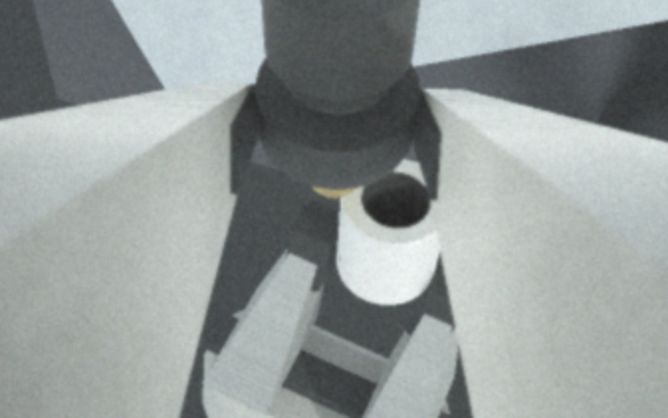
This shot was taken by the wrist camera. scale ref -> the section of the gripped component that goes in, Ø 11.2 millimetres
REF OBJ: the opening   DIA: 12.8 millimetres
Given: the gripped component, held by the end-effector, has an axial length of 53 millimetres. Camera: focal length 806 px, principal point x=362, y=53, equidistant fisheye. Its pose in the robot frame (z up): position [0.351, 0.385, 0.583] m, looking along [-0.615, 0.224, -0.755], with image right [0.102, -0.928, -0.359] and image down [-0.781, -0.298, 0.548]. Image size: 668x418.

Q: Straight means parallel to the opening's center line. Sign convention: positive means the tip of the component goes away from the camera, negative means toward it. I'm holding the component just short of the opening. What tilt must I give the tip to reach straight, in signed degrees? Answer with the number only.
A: -3
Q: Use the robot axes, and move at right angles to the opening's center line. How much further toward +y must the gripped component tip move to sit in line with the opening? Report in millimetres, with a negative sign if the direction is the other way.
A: -12
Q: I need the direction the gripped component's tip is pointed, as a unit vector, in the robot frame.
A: [-0.99, 0.01, -0.17]
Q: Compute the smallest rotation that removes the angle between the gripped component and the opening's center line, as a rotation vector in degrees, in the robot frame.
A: [0, 3, 0]
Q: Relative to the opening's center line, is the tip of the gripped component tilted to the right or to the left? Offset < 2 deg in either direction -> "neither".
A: neither
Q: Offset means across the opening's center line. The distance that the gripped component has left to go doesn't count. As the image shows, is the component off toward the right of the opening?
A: No
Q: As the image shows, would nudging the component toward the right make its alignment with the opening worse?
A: No
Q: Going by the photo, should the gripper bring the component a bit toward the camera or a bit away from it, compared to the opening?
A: A bit toward the camera, 3 mm.
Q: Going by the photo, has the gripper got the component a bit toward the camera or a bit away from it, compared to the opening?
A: A bit away from the camera, 3 mm.
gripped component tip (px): x=334, y=176
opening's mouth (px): x=396, y=199
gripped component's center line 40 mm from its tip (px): x=339, y=26
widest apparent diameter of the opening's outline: 68 px
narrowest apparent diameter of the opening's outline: 55 px
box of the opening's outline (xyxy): [362, 172, 430, 228]
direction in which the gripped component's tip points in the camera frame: [-0.05, 0.68, 0.74]
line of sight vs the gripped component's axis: 34 deg
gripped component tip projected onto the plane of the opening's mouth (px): x=334, y=180
